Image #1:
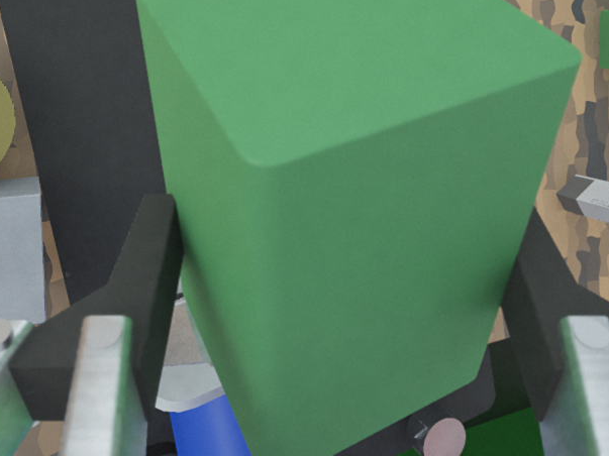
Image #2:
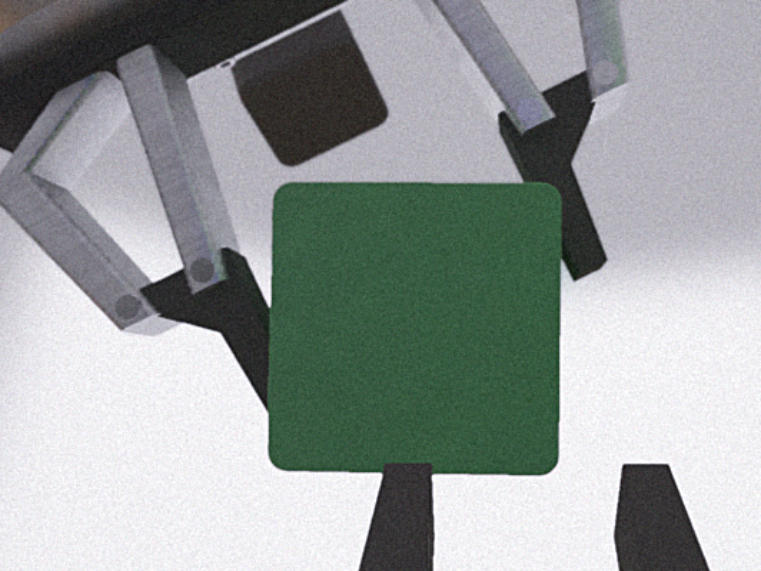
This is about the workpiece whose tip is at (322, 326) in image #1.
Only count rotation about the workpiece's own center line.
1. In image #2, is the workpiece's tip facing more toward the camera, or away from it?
Toward
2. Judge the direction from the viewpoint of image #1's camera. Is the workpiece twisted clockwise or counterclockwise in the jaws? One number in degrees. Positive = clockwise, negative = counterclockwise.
-27
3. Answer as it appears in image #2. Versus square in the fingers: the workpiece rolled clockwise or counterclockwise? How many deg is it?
27° clockwise
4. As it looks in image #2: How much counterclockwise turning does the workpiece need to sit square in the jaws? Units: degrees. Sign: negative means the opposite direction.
27
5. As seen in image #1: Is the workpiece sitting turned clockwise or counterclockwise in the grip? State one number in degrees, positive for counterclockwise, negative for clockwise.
27
